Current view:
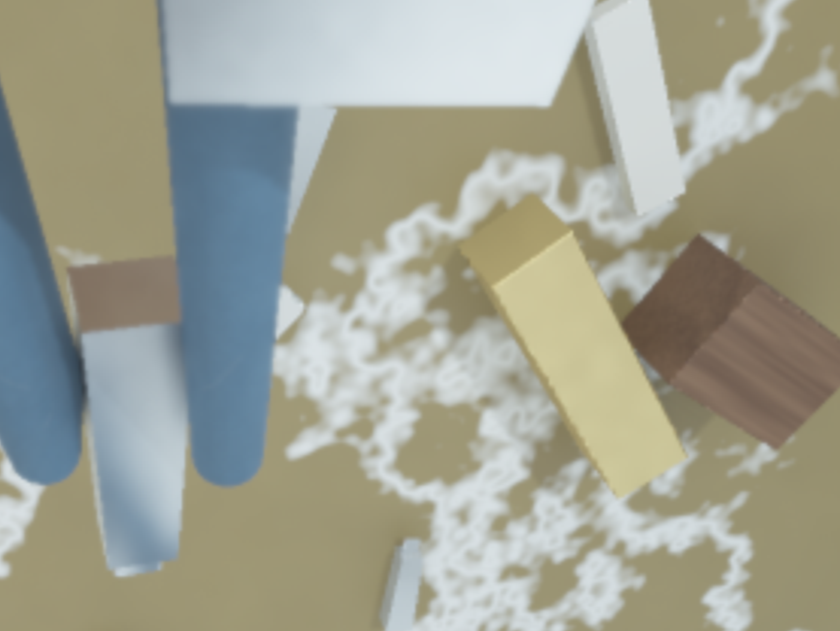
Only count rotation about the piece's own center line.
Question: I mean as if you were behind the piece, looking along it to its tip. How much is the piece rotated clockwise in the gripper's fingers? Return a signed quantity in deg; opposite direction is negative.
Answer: -14

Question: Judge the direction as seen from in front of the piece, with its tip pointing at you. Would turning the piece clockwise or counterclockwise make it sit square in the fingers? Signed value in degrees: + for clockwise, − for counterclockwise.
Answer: -14

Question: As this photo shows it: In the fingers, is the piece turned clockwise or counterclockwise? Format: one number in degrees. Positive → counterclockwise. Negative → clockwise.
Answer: +14

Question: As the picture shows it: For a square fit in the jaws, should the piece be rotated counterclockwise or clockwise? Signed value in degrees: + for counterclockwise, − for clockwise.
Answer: -14
